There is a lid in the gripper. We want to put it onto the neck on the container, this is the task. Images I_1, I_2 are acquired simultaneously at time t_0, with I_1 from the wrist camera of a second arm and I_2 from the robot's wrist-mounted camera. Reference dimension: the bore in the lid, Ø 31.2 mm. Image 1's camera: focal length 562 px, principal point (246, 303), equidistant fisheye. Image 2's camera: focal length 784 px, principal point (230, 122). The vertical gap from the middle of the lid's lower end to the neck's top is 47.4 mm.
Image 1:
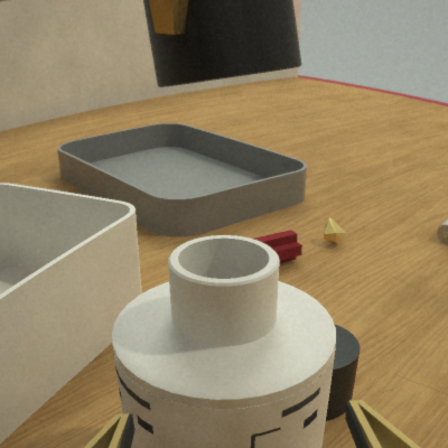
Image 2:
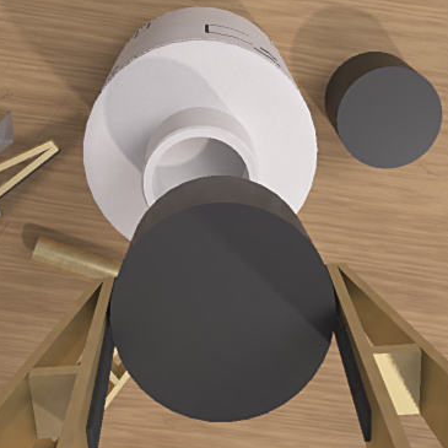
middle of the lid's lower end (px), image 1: (229, 75)
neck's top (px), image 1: (223, 257)
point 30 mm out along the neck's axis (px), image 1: (223, 147)
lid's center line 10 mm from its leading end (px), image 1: (223, 35)
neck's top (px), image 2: (201, 183)
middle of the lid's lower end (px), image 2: (220, 266)
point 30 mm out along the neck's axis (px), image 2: (201, 233)
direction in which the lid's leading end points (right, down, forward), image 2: [-0.03, -0.09, 1.00]
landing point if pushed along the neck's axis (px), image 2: (215, 180)
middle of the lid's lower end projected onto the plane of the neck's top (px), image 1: (228, 251)

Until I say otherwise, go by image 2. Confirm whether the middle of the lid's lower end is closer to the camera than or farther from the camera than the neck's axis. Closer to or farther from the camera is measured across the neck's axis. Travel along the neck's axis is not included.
closer

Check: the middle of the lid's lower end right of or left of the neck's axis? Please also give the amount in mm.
3.5 mm right

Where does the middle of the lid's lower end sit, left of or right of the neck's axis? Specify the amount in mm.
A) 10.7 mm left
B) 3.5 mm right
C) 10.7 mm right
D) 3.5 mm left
B

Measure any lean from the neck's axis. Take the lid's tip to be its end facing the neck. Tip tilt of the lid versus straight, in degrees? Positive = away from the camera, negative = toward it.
+11°

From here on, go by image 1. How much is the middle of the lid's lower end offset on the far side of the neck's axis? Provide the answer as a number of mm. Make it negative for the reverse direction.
3.3

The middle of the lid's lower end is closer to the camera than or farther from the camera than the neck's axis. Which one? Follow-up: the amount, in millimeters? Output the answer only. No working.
3.3 mm farther
